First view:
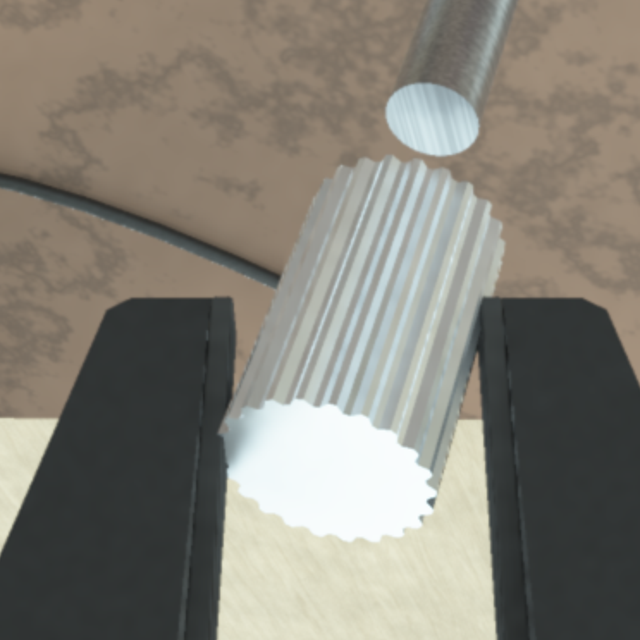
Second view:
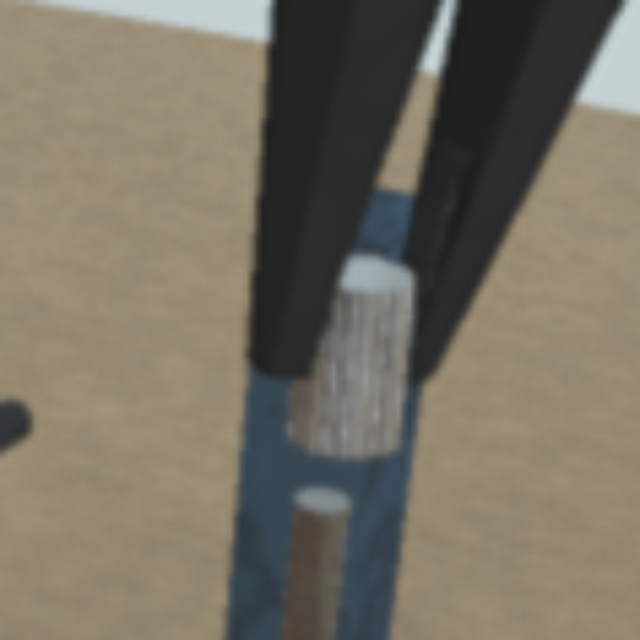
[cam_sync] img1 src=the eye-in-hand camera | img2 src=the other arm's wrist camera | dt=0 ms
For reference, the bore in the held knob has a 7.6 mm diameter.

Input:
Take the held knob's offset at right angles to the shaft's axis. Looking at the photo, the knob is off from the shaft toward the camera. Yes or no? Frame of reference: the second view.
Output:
Yes
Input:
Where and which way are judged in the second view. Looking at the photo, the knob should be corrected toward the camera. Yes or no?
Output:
No
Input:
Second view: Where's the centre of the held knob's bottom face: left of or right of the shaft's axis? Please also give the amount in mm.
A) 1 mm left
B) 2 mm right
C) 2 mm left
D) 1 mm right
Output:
B
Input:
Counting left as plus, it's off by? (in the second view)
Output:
-2 mm
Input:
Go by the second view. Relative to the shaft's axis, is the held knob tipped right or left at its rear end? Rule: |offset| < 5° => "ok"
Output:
ok
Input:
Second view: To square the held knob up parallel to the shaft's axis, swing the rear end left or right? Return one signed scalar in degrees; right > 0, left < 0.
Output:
1
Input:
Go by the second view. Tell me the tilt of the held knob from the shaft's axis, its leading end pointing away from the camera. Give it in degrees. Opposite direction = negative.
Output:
-1
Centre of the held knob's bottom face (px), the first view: [407, 230]
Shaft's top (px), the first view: [432, 120]
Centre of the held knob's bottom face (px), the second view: [343, 436]
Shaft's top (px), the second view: [322, 500]
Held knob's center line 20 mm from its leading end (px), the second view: [356, 292]
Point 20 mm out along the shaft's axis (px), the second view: [337, 362]
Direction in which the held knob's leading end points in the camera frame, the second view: [-0.06, 0.92, 0.38]
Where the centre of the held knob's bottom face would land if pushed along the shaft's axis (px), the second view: [335, 504]
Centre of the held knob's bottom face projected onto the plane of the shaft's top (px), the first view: [437, 139]
